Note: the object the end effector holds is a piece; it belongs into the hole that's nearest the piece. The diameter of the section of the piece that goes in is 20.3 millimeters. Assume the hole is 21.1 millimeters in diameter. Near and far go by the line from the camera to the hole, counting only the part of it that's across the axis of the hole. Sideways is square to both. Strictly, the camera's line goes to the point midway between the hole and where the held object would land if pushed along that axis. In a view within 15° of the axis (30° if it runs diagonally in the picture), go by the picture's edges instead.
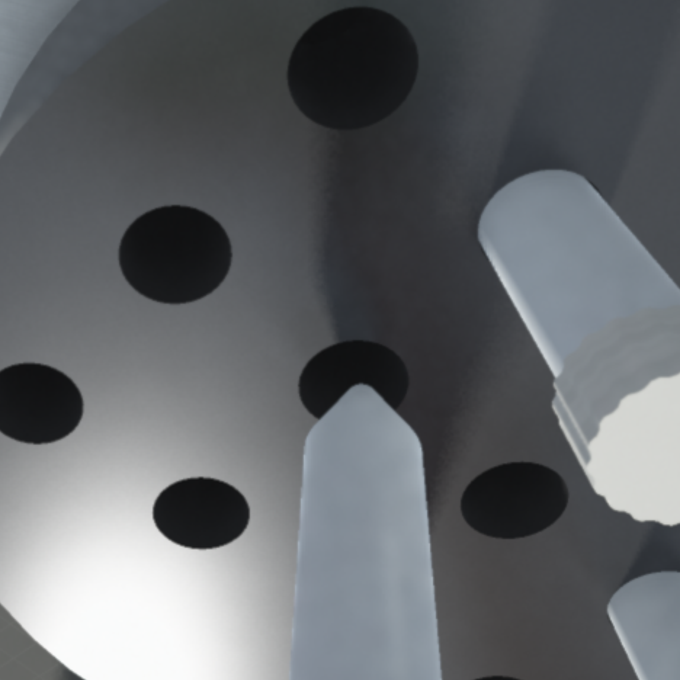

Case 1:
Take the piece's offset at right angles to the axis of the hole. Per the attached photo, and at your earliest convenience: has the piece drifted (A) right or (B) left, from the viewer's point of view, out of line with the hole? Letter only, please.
A

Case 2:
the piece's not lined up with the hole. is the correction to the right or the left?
to the left

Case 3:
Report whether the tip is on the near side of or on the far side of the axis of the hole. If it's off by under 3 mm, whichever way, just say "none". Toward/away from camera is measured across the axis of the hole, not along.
none

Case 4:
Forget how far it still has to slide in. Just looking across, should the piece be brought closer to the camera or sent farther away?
closer

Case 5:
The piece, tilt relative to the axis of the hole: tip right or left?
Right

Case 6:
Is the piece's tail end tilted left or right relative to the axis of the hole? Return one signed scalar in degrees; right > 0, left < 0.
-8.2

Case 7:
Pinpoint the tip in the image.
[361, 395]

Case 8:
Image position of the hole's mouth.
[353, 384]

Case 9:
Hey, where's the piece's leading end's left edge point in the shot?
[348, 397]

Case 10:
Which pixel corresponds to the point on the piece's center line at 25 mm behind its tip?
[362, 477]

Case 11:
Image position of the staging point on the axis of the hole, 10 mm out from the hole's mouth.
[361, 415]

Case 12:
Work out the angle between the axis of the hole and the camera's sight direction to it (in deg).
36.7

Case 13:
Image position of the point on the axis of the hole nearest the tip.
[354, 390]

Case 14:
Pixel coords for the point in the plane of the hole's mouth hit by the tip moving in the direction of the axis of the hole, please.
[360, 389]

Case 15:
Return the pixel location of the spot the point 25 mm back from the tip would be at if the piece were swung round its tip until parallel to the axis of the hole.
[384, 480]
